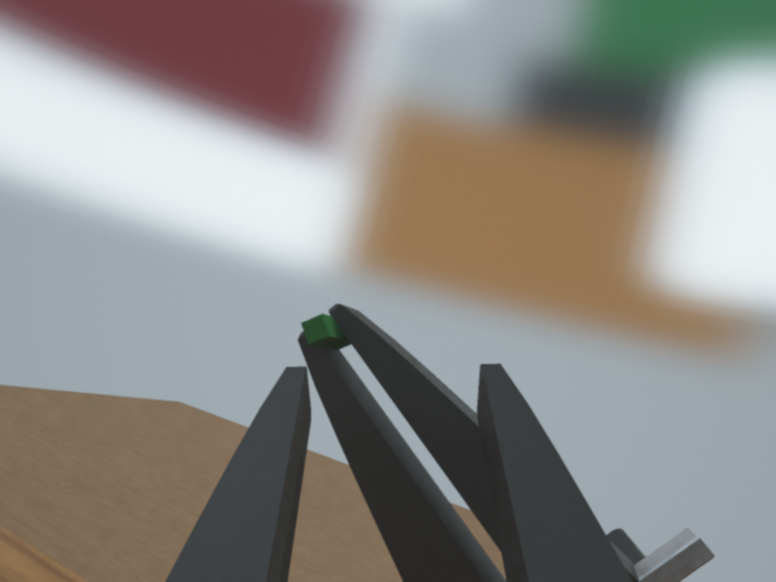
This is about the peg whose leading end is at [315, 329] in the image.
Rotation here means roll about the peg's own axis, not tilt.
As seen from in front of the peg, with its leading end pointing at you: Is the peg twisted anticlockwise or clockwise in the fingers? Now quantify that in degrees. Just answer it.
clockwise, 17 degrees
